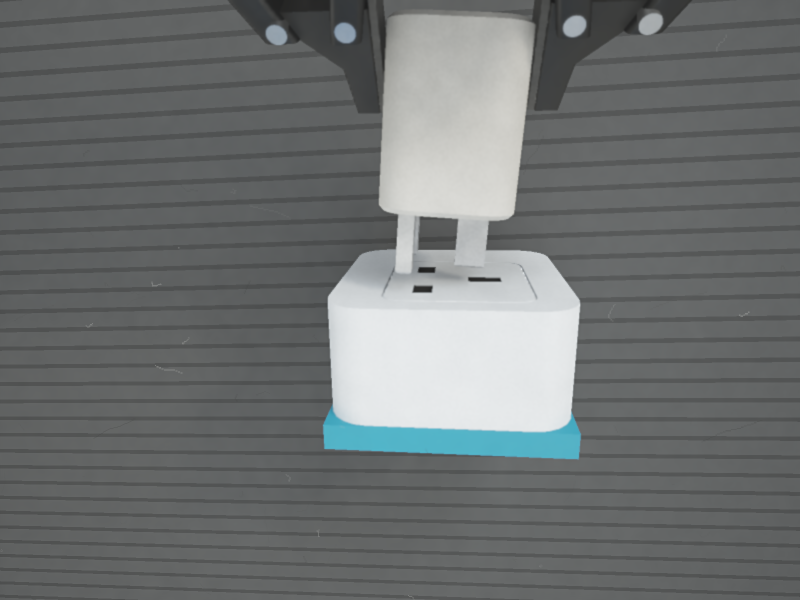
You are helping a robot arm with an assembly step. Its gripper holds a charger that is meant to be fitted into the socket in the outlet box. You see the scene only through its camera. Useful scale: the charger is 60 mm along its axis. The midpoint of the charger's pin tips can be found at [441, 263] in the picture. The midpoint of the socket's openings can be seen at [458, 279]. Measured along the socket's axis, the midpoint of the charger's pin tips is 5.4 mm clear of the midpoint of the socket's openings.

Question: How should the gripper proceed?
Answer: Swing the charger's rear end 4° left, pivoting on its leading end. Shift the charger 5 mm right and 4 mm away from the camera. Then push it straight in.
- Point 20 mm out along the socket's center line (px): [459, 208]
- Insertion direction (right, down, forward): [0.01, 0.96, 0.29]
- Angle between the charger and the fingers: 39°
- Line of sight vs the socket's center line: 75°
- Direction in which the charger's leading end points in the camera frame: [-0.05, 0.95, 0.30]
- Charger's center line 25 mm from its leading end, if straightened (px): [442, 171]
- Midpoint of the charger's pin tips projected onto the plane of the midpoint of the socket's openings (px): [441, 282]
